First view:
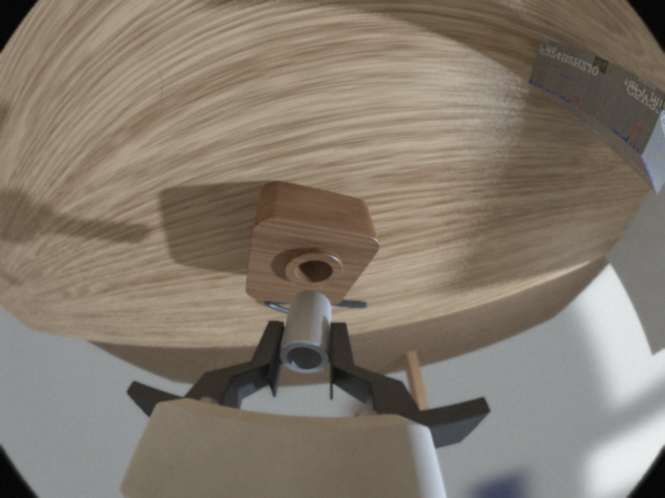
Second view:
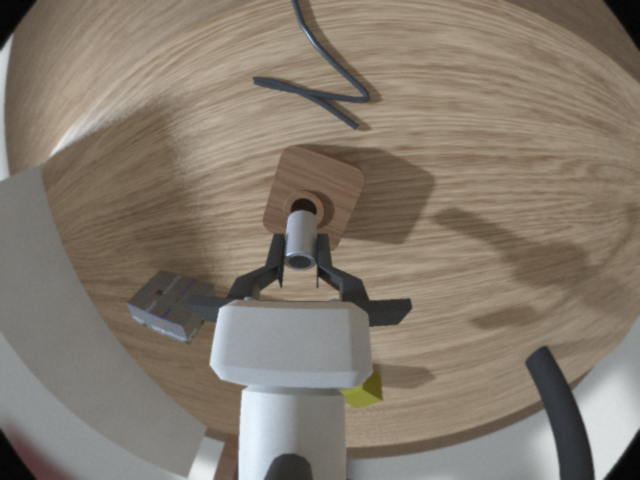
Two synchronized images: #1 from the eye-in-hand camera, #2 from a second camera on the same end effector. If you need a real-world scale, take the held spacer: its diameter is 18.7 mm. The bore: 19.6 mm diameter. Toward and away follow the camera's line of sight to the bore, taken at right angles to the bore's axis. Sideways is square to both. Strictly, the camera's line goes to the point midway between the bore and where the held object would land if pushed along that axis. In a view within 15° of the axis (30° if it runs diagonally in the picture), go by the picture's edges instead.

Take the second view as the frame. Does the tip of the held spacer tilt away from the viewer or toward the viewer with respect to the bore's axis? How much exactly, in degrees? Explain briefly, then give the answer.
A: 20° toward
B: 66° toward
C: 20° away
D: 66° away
Tip at [302, 221]
30 mm back along its center line: [299, 260]
If it were straight, that would be at [293, 242]
The difference has a component of 16.7 px away from the viewer
At about 1.61 px/mm, that's 16.7 / 1.61 = 10.4 mm
Its back end leans asin(10.4 / 30) = 20° that way, so its tip points toward the viewer
Answer: A
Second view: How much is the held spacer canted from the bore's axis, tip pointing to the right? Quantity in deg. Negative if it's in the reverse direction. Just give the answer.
-15
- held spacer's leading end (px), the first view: [310, 307]
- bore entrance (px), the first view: [313, 272]
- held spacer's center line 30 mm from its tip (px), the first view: [304, 356]
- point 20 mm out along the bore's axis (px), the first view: [316, 307]
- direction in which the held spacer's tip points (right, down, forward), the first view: [0.00, -0.40, 0.91]
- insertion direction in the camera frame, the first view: [-0.10, -0.75, 0.65]
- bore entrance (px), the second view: [303, 211]
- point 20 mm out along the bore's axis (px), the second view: [298, 221]
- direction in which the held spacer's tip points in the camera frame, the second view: [0.00, -0.78, 0.63]
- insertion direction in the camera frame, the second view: [0.10, -0.43, 0.90]
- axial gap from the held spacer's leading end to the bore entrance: 19.9 mm
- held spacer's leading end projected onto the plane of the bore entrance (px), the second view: [307, 211]
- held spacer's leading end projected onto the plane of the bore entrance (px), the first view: [308, 272]
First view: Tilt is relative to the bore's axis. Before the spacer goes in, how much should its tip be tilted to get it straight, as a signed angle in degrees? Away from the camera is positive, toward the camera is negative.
-25°
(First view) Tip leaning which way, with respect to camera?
Away from the camera.
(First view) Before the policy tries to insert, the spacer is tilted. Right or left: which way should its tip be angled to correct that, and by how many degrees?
Left, 6 degrees
